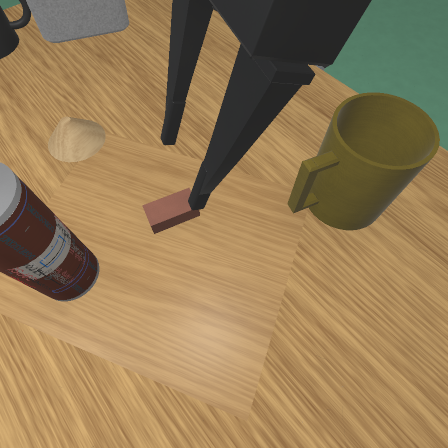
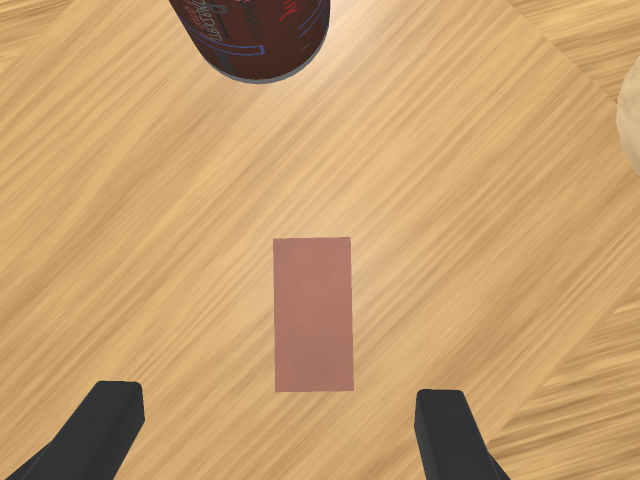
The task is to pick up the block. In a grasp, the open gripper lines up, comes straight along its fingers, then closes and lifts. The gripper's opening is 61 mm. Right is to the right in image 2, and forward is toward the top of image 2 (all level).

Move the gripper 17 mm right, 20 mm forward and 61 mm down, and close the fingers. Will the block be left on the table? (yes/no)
no

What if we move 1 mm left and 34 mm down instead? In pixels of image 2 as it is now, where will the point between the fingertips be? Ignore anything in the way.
[287, 376]

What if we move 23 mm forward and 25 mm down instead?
[287, 298]

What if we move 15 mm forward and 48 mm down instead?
[292, 320]

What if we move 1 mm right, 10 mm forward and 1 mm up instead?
[282, 361]

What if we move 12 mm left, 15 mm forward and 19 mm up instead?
[207, 349]

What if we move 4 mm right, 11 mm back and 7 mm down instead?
[297, 445]
